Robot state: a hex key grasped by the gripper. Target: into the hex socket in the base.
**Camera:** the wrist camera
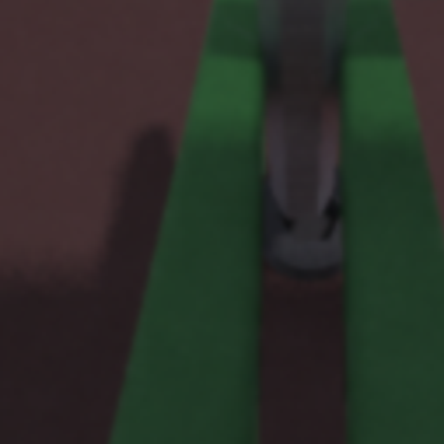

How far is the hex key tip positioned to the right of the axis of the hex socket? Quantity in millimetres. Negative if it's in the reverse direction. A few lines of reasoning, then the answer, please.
Tip at [302, 193], hex socket at [310, 213]
Gap along the axis ≈ 8.2 mm
Pushed straight in, it lands at [302, 217]
Its miss has a component of 8.0 px to the left
Scale that way ≈ 13.66 px/mm
Offset = 8.0 / 13.66 = 0.6 mm
=> -0.6
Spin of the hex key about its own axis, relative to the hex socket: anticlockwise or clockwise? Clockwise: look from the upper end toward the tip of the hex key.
Clockwise
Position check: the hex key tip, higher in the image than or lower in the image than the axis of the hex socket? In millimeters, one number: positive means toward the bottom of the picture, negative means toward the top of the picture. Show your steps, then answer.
Tip at [302, 193], hex socket at [310, 213]
Gap along the axis ≈ 8.2 mm
Pushed straight in, it lands at [302, 217]
Its miss has a component of 3.5 px toward the bottom of the picture
Scale that way ≈ 13.52 px/mm
Offset = 3.5 / 13.52 = 0.3 mm
=> 0.3
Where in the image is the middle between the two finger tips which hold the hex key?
[302, 10]
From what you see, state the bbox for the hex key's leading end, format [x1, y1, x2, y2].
[274, 168, 330, 219]
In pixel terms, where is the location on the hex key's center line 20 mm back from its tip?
[302, 121]
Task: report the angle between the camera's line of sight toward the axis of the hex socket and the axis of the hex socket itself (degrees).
11 degrees
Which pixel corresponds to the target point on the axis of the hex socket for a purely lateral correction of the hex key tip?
[310, 190]
